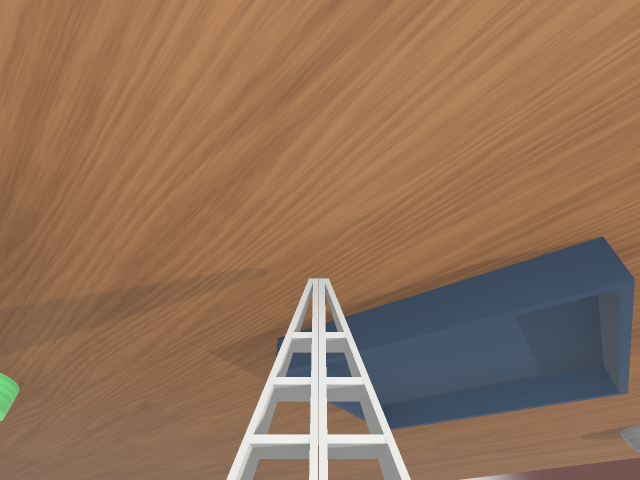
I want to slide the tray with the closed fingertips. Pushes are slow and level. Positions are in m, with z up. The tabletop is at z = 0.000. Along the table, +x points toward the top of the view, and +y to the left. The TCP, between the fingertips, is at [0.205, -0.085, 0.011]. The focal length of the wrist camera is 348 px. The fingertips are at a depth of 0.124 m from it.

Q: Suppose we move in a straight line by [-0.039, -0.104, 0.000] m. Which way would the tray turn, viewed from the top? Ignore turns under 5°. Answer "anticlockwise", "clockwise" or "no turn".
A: clockwise

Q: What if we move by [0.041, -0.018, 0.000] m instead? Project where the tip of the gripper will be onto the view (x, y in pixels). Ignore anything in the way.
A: [384, 193]

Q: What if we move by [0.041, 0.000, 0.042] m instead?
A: [318, 341]
